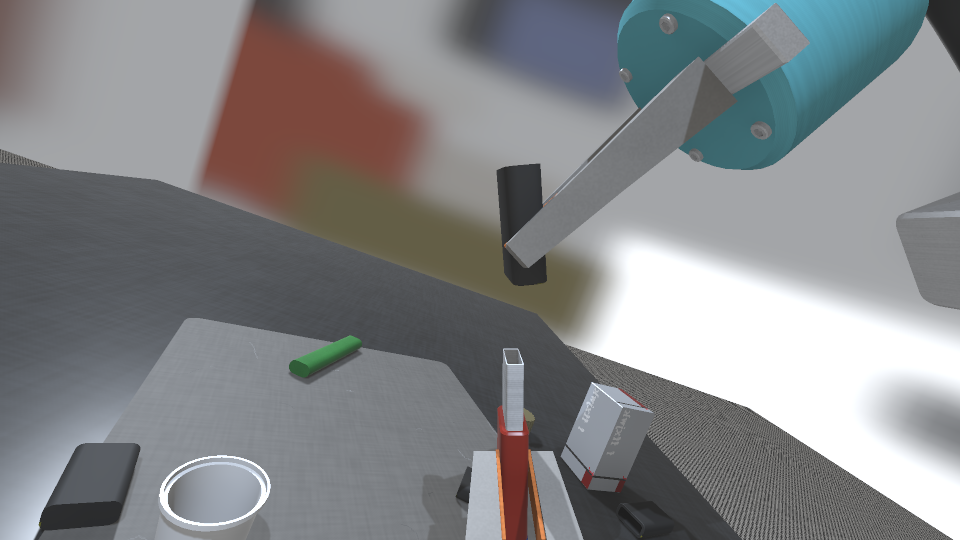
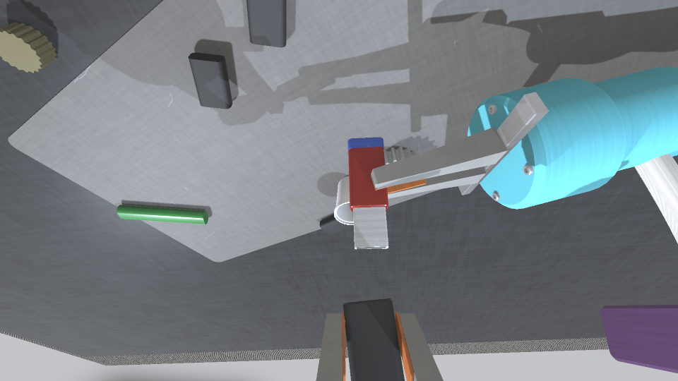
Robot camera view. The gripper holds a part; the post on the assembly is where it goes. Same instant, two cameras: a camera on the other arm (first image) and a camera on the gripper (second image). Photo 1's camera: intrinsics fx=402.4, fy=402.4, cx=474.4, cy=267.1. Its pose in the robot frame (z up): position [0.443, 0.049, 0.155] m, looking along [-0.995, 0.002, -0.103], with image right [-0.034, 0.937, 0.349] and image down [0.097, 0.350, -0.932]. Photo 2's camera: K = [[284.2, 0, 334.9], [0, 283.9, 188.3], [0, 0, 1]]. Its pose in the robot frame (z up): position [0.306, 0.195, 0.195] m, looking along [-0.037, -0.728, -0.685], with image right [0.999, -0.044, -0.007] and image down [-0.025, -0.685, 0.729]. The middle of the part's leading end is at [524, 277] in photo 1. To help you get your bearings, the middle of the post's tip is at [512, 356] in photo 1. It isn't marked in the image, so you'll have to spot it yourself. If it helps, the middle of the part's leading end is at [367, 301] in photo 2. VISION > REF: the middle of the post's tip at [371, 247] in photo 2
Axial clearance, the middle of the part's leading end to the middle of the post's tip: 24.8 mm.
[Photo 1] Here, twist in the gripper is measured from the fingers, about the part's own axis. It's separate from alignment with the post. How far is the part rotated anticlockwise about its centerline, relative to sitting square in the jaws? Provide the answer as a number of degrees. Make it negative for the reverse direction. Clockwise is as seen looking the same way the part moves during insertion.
7
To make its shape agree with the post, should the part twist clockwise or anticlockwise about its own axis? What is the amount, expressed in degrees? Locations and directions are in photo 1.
5° clockwise
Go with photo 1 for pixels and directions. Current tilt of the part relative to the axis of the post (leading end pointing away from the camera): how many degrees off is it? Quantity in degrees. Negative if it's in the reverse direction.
6
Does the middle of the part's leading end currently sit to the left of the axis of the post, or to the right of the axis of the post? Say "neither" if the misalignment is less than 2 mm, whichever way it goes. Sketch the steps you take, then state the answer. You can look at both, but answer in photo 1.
Leading end at [524, 277], post at [512, 356]
Gap along the axis ≈ 24.8 mm
Pushed straight on, it lands at [523, 353]
Its miss has a component of 10.7 px to the right
Scale that way ≈ 3.13 px/mm
Offset = 10.7 / 3.13 = 3.4 mm
Final answer: Right
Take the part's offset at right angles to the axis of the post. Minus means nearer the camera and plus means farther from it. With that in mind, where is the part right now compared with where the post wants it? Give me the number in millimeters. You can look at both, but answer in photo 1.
+3.8 mm
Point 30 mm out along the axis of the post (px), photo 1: [513, 262]
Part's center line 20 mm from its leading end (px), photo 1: [520, 214]
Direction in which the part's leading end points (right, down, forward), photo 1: [0.09, 0.98, 0.19]
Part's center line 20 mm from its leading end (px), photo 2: [373, 350]
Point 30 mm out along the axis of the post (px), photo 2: [375, 313]
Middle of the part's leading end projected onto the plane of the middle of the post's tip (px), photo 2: [364, 246]
